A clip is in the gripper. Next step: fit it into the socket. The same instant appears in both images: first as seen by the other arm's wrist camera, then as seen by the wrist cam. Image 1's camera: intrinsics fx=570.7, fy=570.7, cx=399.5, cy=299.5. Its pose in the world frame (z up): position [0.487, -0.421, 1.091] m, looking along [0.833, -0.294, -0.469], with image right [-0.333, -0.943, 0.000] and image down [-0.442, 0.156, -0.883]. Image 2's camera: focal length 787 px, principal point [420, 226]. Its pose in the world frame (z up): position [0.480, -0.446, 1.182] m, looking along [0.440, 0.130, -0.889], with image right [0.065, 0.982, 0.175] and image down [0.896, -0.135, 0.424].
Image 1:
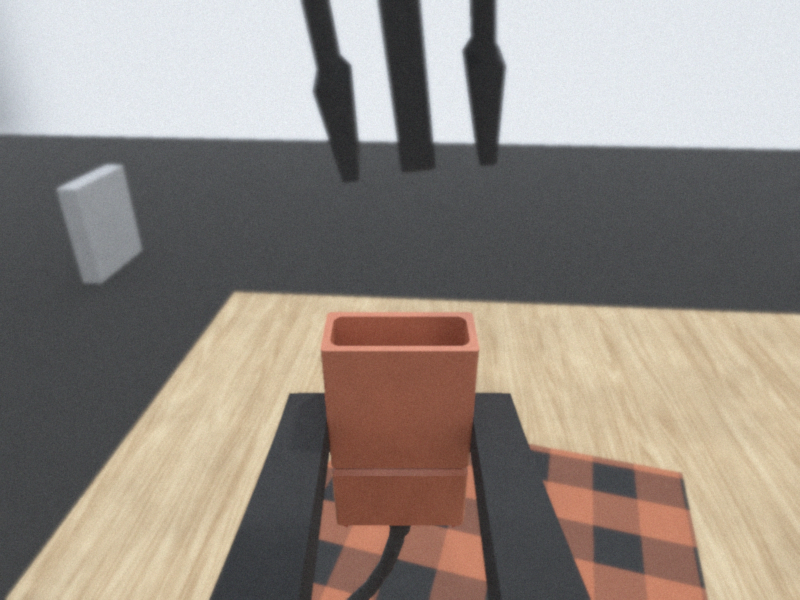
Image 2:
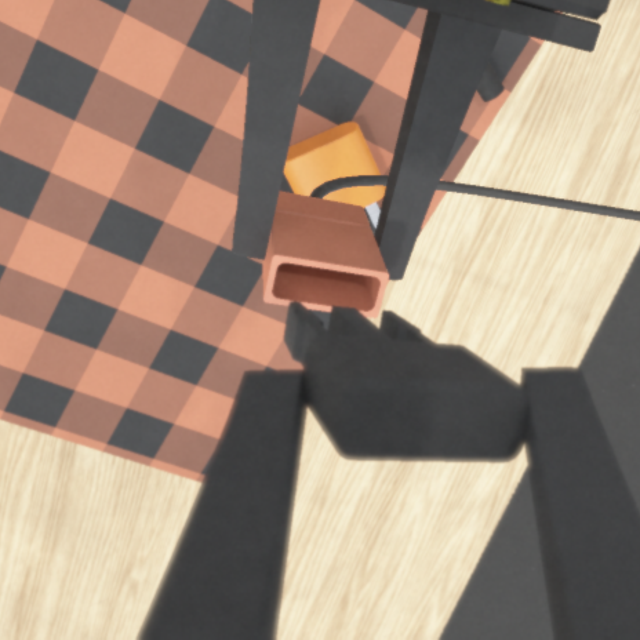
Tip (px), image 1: [417, 158]
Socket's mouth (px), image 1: [400, 330]
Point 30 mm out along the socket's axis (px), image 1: [400, 134]
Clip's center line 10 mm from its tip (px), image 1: [408, 74]
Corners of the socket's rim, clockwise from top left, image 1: [334, 316], [465, 316], [471, 346], [328, 346]
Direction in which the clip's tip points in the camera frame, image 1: [0.12, 0.69, 0.72]
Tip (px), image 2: [339, 325]
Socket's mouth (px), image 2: [326, 287]
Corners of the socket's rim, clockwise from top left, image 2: [278, 261], [382, 277], [373, 312], [270, 297]
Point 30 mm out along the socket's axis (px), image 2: [342, 366]
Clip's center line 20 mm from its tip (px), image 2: [378, 363]
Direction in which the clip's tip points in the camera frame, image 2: [-0.36, -0.15, 0.92]
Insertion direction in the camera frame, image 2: [-0.19, -0.36, 0.91]
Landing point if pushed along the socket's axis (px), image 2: [324, 254]
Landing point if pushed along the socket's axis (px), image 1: [414, 358]
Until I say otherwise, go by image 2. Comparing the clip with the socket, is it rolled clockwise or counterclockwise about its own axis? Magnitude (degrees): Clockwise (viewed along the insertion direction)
1 degree counterclockwise
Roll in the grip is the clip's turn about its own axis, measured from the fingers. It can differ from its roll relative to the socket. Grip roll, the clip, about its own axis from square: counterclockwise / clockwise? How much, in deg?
11 degrees clockwise
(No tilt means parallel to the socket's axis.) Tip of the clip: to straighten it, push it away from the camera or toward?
Toward
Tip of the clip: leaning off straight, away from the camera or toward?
Away
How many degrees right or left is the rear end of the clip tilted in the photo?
12° right.
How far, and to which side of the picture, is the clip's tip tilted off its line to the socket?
12° to the left
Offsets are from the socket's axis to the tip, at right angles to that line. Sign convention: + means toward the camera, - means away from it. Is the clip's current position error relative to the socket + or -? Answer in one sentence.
The error is +.
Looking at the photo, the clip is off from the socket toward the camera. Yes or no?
Yes
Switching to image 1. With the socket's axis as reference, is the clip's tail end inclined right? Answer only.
No
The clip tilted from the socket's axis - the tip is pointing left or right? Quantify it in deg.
7 degrees right
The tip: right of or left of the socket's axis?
Right
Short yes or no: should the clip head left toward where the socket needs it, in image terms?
Yes
